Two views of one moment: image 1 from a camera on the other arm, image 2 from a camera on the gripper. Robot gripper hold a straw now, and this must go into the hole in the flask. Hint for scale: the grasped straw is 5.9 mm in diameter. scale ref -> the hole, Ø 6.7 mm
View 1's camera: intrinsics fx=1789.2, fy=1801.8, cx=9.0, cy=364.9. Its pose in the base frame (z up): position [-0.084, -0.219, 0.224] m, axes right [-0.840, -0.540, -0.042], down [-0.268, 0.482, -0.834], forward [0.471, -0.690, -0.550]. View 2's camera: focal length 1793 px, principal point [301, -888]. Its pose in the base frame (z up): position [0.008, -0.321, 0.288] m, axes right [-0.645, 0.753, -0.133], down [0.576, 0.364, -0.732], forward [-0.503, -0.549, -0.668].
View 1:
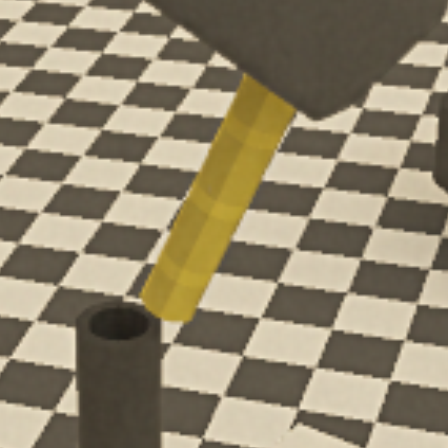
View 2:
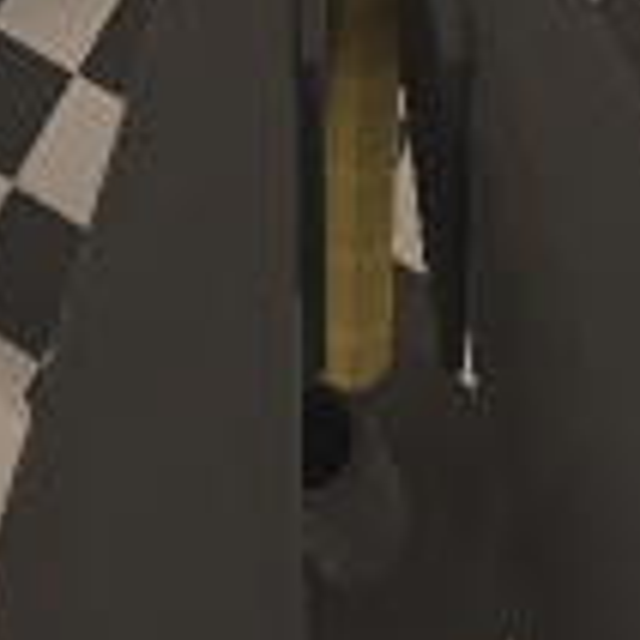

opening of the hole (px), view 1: [118, 323]
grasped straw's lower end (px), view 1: [167, 304]
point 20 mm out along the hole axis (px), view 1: [117, 153]
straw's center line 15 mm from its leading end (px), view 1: [223, 188]
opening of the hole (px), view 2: [310, 435]
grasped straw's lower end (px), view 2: [350, 350]
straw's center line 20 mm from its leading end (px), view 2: [355, 165]
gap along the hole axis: 4.0 mm
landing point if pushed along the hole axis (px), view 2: [356, 364]
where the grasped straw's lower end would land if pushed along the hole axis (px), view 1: [166, 337]
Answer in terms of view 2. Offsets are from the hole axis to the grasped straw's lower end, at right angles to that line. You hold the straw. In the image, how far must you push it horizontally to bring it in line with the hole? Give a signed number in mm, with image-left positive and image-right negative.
+3.7 mm
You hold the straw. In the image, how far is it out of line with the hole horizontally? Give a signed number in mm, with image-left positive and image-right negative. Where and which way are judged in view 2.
-3.7 mm
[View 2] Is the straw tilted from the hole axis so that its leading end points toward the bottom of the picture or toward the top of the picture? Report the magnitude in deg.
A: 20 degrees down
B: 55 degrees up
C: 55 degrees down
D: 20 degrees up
A
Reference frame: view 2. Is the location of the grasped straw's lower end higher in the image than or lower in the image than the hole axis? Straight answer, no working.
higher
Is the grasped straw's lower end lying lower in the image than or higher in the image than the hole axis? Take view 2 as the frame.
higher
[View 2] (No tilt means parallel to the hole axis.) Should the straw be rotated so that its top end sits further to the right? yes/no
no
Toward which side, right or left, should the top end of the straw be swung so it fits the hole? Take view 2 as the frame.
left
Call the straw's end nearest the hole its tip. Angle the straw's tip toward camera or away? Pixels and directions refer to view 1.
toward
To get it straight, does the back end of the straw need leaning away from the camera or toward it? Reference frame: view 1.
Away from the camera
